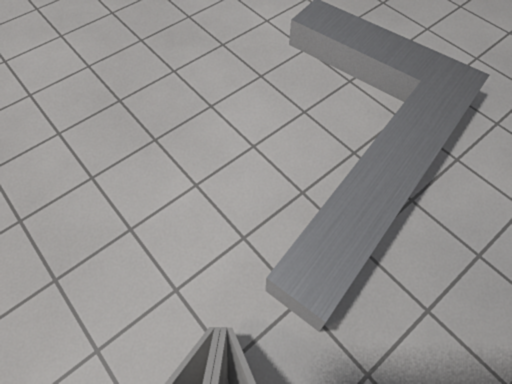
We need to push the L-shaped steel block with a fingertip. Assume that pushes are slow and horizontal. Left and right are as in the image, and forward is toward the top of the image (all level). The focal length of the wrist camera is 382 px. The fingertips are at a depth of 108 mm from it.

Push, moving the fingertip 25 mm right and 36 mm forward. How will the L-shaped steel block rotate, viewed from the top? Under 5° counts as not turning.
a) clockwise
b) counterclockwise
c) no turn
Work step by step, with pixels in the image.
The push goes from (221, 353) to (302, 236).
In the image, it goes mostly up.
The center of mass is at (378, 123).
The push's line passes through the center of mass.
Pushing up, through the center of mass, slides it with almost no turn.
Answer: c
